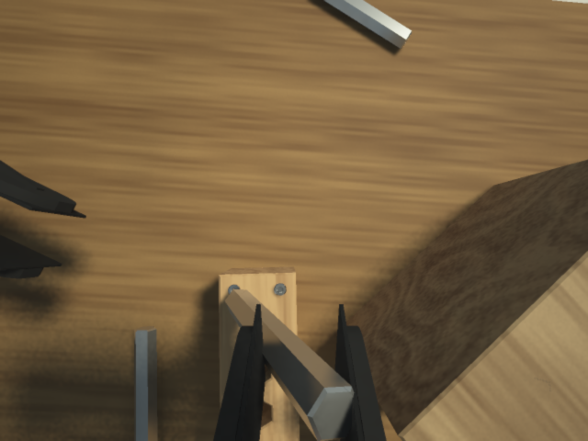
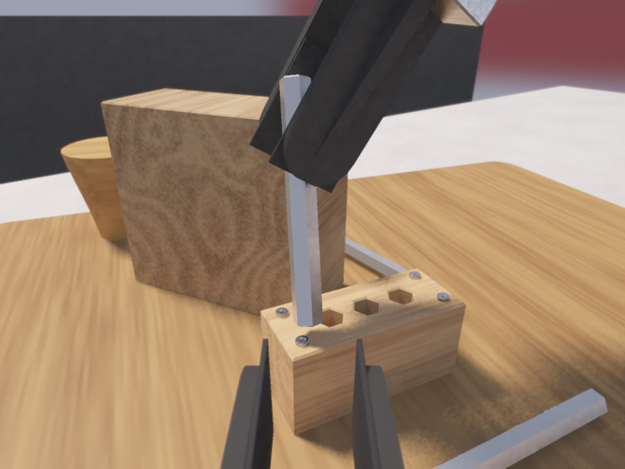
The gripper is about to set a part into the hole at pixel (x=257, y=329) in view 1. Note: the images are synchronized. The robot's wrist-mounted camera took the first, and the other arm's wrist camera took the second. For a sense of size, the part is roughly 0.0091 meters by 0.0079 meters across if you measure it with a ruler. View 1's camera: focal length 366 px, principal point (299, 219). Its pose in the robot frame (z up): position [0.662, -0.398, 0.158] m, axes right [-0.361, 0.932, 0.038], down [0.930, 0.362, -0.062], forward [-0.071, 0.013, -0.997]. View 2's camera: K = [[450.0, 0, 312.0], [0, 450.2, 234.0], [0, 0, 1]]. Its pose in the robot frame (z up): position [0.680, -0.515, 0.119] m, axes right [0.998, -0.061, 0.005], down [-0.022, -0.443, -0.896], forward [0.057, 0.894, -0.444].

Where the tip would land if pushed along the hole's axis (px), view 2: (308, 336)
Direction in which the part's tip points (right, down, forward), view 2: [0.05, 0.99, 0.12]

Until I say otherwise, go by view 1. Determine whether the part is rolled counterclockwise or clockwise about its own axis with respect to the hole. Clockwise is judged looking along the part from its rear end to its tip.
Counterclockwise

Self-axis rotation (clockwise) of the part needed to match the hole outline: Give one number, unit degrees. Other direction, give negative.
22

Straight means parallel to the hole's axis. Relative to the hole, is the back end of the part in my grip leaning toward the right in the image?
Yes

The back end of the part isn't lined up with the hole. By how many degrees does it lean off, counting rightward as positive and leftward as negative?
+19°

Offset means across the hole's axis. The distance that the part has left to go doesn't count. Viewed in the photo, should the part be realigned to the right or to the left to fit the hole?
Right

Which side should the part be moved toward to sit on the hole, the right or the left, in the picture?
right
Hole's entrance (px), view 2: (330, 316)
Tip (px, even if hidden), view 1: (238, 301)

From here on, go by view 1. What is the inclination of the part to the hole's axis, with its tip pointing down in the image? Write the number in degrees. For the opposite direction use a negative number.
-5

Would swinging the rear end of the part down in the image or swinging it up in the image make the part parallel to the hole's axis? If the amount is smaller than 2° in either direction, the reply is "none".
Up

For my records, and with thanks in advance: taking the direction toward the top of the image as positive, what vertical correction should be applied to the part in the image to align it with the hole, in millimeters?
-10 mm
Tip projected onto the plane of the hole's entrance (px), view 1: (240, 298)
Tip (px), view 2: (308, 323)
